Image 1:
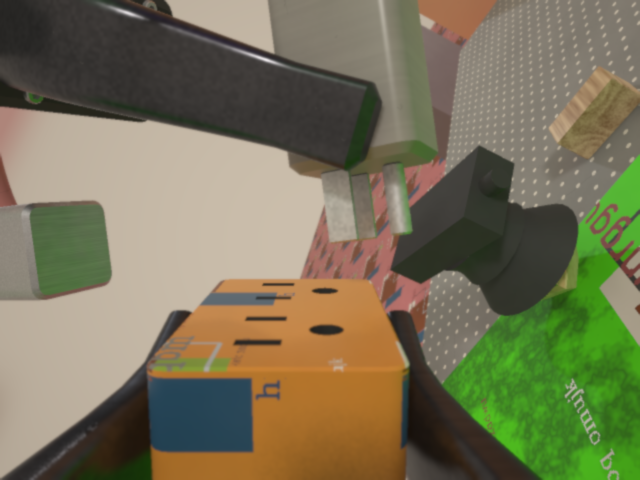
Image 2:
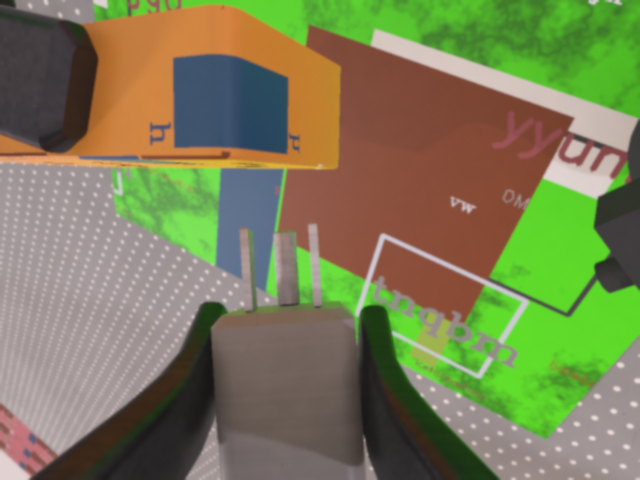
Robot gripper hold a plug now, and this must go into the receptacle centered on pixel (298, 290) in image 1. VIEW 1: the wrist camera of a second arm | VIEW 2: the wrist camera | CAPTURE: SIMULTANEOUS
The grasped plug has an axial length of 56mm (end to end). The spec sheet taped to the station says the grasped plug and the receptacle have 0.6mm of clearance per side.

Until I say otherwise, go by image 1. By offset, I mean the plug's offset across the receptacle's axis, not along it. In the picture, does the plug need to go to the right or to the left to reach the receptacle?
It needs to go to the left.

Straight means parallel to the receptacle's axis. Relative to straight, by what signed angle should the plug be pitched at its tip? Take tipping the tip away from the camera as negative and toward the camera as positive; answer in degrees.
-8.8°

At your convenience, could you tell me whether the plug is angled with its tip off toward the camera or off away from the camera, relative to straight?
Toward

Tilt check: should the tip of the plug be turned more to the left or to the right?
left

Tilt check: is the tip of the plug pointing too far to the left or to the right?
right
